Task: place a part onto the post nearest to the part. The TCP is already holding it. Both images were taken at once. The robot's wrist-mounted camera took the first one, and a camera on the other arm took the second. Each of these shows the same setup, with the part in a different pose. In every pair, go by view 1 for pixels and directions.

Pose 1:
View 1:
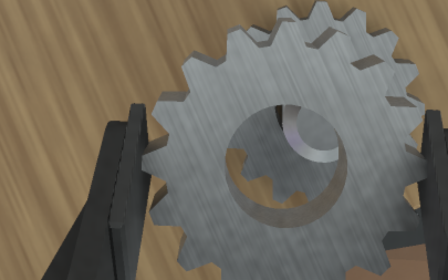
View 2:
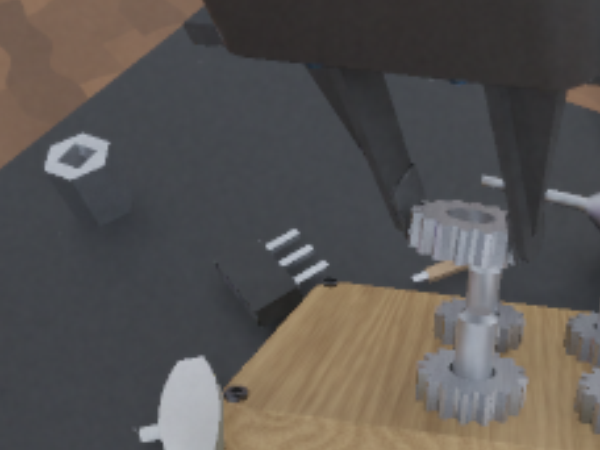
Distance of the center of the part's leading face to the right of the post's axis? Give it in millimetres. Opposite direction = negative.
-5.6
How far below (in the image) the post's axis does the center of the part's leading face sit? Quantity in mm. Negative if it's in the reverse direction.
0.9
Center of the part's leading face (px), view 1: (281, 151)
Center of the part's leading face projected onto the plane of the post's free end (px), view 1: (282, 129)
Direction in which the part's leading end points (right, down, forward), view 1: [0.00, 0.02, 1.00]

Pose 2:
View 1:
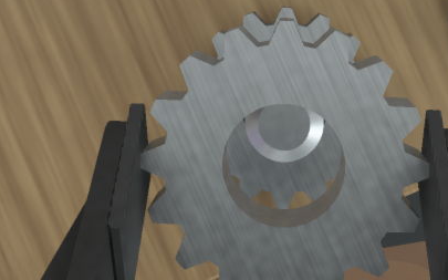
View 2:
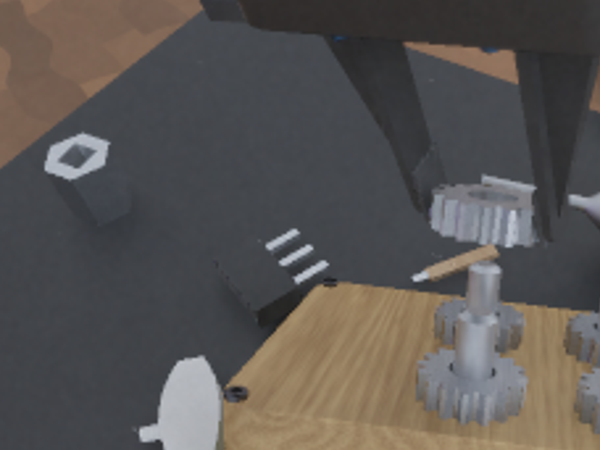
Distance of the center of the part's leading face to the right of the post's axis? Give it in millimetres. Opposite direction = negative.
0.0
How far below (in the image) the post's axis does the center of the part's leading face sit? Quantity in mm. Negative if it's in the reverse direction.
0.0
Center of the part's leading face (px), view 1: (283, 151)
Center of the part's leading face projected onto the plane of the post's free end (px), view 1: (284, 124)
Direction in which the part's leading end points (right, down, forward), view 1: [0.05, 0.03, 1.00]

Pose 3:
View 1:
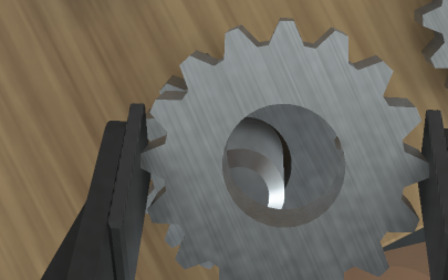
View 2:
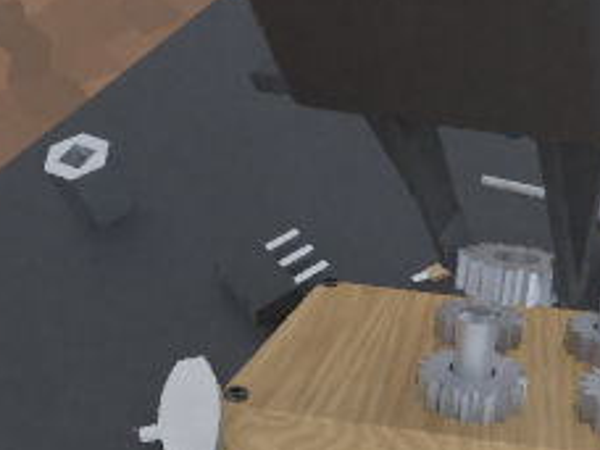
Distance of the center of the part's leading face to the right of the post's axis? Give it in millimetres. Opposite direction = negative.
5.5
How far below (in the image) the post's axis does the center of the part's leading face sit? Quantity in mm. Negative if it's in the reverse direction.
-7.0
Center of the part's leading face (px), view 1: (283, 151)
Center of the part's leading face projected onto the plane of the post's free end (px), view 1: (283, 141)
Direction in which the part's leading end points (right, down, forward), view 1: [0.05, 0.03, 1.00]

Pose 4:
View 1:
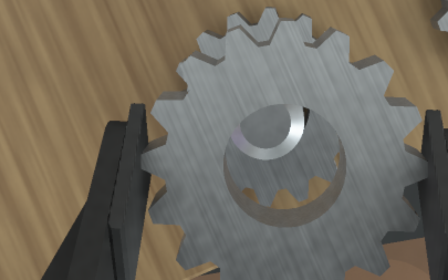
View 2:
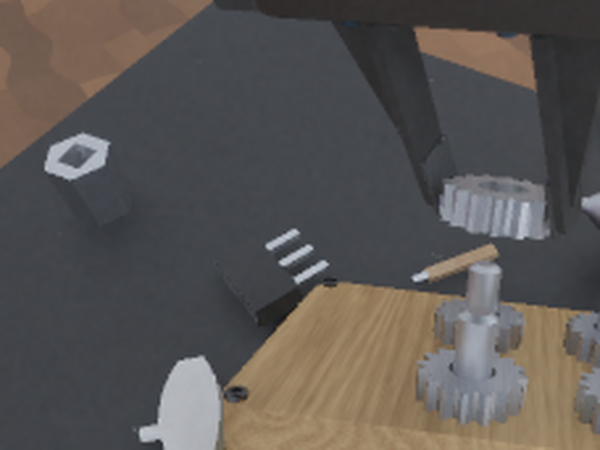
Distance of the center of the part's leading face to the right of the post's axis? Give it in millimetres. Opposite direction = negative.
2.6
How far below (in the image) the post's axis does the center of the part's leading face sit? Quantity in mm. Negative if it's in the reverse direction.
-0.2
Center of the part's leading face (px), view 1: (282, 151)
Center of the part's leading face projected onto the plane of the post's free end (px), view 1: (283, 121)
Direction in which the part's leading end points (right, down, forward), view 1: [0.03, 0.03, 1.00]
